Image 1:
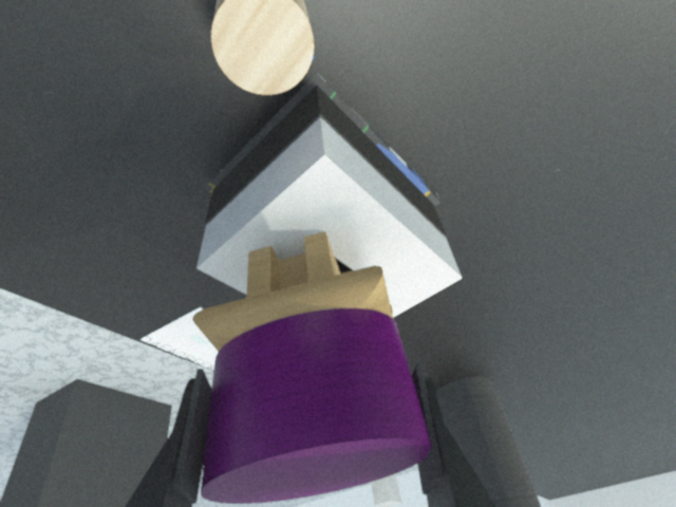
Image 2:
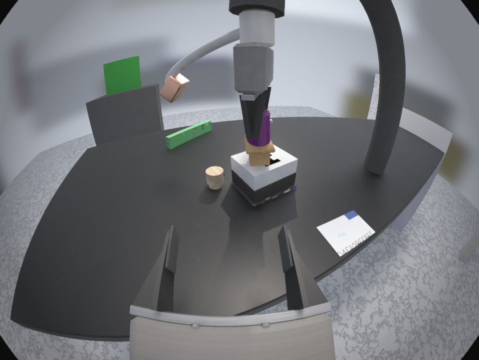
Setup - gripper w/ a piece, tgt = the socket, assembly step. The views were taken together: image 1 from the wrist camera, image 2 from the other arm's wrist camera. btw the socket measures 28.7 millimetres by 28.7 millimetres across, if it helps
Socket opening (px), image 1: (321, 284)
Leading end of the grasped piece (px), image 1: (298, 266)
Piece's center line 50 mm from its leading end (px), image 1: (308, 389)
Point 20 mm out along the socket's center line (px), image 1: (324, 326)
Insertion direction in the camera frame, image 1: [-0.08, -0.72, 0.69]
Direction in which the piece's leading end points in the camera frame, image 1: [-0.13, -0.69, 0.72]
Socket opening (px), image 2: (267, 159)
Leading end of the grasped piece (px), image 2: (258, 161)
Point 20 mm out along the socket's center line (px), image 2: (268, 147)
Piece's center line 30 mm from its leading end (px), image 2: (258, 142)
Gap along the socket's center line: 1.2 mm
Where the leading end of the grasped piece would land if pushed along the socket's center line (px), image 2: (258, 161)
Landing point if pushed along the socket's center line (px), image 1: (298, 264)
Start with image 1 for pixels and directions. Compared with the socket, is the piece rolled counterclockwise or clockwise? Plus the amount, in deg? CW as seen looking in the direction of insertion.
Clockwise, 30 degrees
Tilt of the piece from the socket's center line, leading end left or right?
Left
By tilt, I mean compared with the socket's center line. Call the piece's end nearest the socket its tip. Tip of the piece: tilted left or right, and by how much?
Left by 3°
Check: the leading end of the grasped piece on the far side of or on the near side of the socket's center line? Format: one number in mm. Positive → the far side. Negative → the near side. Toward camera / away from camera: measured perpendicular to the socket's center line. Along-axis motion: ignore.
-12.3
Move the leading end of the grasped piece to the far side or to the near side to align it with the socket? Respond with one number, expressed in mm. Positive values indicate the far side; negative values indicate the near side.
12.3
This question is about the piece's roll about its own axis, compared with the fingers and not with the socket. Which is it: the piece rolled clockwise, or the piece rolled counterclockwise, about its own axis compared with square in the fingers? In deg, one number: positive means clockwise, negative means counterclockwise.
-15
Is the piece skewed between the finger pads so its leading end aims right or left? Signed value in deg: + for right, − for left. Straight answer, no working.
-5
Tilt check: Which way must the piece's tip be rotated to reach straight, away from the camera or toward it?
The tip must be rotated 2° toward the camera.
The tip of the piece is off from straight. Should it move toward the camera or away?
toward
